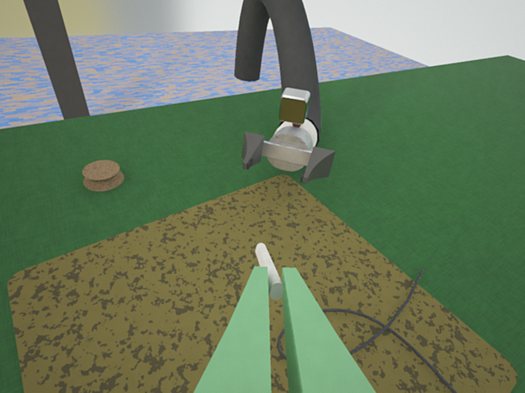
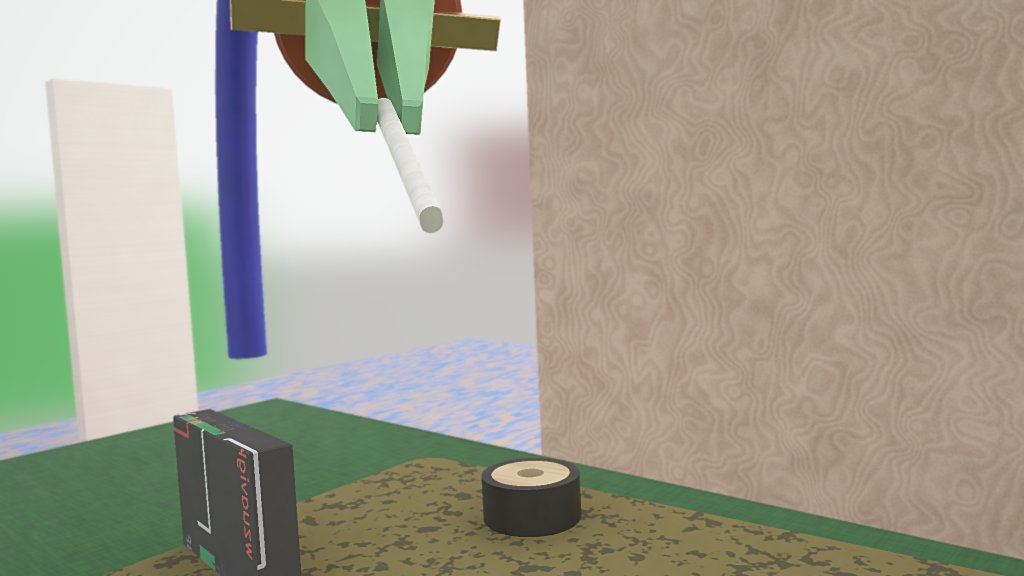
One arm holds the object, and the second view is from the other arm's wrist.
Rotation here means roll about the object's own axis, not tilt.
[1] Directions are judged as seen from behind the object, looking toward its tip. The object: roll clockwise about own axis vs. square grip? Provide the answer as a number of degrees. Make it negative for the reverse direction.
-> 12.9
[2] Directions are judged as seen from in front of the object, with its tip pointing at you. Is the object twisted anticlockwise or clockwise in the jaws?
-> Anticlockwise
